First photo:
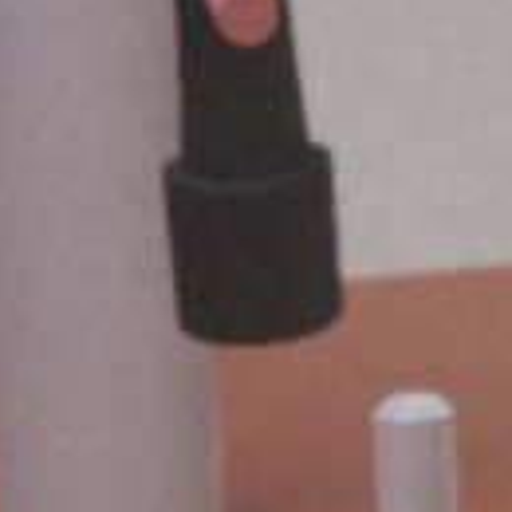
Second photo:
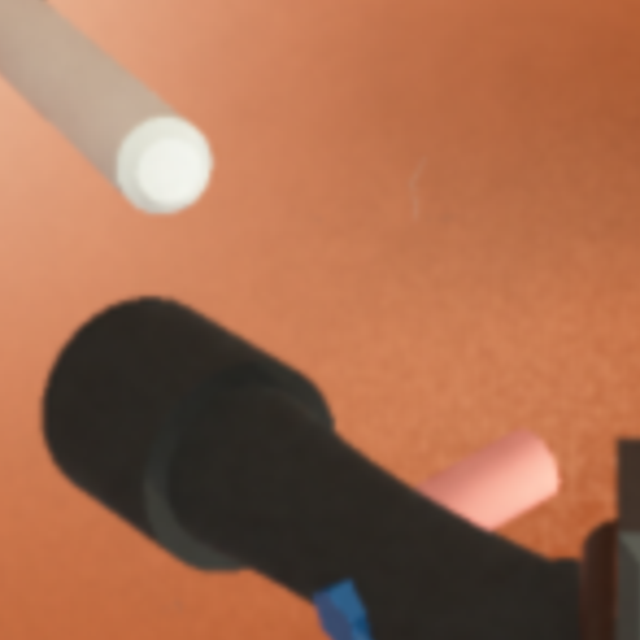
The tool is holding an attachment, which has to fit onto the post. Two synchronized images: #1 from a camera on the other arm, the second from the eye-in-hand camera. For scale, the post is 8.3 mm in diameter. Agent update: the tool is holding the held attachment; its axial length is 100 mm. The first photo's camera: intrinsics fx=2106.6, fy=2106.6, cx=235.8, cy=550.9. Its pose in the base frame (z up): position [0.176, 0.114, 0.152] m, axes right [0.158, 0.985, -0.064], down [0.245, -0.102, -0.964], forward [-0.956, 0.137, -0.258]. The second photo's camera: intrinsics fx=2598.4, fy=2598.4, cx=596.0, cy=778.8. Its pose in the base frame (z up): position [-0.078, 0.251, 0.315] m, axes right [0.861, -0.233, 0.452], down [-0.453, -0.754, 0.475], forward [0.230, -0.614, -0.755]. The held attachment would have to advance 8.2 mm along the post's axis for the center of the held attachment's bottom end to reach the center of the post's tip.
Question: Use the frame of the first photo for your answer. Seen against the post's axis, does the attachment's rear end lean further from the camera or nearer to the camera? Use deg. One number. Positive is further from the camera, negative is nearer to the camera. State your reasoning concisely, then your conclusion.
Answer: If it were straight, the attachment would be seen about 81° from end-on
It's seen about 70° from end-on
Its rear end leans 81 - 70 = 11° nearer to the camera, so its leading end points further from the camera
Final answer: -11
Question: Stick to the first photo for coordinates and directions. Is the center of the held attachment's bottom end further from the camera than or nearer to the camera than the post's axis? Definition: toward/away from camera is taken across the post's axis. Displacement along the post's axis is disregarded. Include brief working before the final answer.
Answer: The first photo: leading end at [260, 317], post at [412, 399]
The second photo: leading end at [135, 398], post at [169, 171]
Let g be the gap along the axis, d the offset away from the first photo's camera, and s the offset to the right in the first photo
s ≈ -15.5 mm
In the first photo it looks 9.5 mm out along the axis: 0.98 g + 0.19 d + 0.01 s = 9.5
In the second photo it looks 16.0 mm across the axis (down is positive): 0.8 d - 0.61 s = 16.0
Solving: g = 8.3 mm, d = 8.2 mm
Final answer: Further
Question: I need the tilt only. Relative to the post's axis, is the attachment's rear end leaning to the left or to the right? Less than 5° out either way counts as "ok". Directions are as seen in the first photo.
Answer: ok
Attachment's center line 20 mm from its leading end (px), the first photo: [244, 134]
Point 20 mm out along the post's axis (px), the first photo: [404, 205]
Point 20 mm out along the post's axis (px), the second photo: [252, 247]
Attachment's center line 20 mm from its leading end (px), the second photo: [262, 481]
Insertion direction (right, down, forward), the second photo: [-0.45, -0.47, 0.76]
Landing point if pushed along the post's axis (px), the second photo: [105, 364]
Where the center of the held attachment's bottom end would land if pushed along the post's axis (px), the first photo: [265, 392]
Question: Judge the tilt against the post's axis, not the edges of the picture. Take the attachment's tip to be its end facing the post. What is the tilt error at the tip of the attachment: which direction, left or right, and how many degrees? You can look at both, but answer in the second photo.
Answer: Left, 11°
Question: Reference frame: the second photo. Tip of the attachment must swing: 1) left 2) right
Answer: 2
